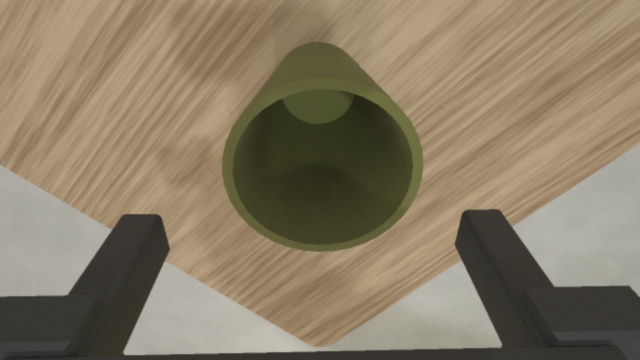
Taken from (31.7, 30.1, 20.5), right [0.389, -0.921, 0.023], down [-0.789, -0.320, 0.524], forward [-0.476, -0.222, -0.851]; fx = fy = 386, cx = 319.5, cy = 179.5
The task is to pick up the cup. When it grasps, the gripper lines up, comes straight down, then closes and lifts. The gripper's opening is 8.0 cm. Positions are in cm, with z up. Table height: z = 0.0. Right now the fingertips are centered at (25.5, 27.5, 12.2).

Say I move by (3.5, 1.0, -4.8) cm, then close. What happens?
A finger catches its edge, and pushes it aside.

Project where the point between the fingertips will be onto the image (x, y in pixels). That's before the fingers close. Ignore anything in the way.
(324, 51)

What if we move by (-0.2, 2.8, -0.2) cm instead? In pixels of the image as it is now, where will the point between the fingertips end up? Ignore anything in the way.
(212, 201)

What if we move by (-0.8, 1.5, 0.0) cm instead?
(252, 234)

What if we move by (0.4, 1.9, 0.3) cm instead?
(248, 203)

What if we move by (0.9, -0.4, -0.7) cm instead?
(337, 194)

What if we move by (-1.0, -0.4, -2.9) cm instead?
(310, 202)

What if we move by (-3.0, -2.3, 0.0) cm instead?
(344, 318)

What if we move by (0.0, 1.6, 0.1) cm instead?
(256, 215)
